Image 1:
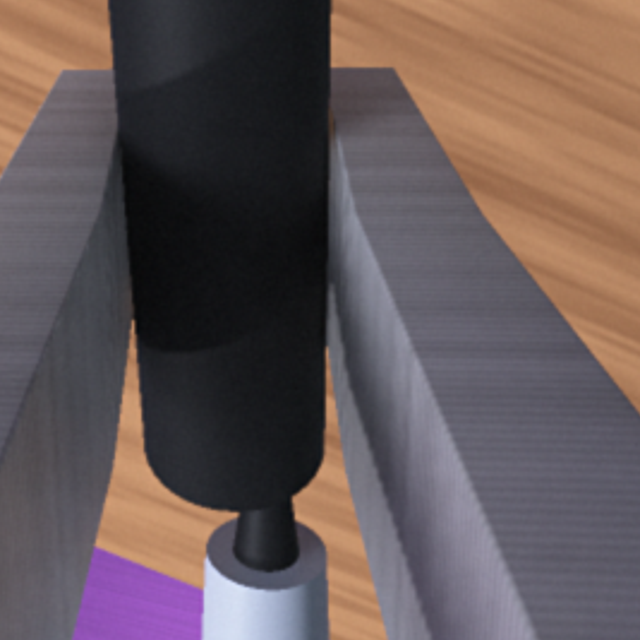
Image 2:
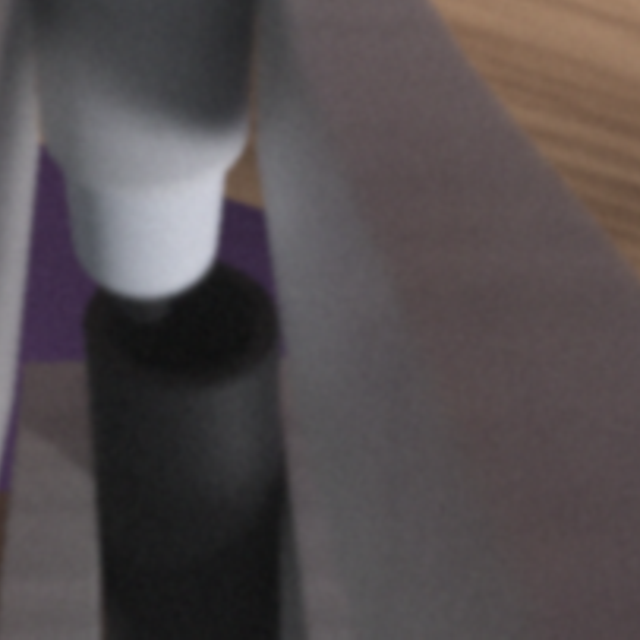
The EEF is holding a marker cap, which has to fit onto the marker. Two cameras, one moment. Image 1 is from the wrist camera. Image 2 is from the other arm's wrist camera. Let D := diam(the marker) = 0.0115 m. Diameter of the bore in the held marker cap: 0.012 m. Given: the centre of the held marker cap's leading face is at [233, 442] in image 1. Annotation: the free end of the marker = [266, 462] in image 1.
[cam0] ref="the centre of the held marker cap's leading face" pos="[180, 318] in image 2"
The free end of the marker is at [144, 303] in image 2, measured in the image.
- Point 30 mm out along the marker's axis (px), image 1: [269, 123]
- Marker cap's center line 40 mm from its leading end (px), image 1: [219, 19]
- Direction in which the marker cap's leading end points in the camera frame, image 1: [0.07, 0.87, 0.49]
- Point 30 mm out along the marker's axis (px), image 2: [145, 501]
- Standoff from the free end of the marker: 1.9 mm
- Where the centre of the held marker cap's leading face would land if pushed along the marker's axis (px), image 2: [181, 304]
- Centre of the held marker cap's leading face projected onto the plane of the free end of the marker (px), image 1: [233, 462]

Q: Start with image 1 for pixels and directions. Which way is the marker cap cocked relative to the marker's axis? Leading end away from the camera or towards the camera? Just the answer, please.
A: Away

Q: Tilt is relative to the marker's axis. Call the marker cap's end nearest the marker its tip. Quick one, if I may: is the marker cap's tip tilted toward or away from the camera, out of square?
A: Away

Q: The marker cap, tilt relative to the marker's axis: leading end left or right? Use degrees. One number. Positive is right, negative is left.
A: 1.2

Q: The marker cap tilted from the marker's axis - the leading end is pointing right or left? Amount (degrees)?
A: Right, 1.2°

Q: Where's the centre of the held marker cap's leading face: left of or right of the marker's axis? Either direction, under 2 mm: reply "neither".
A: Left

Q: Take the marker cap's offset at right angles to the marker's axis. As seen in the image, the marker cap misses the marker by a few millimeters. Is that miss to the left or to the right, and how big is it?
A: To the left, 2.8 mm
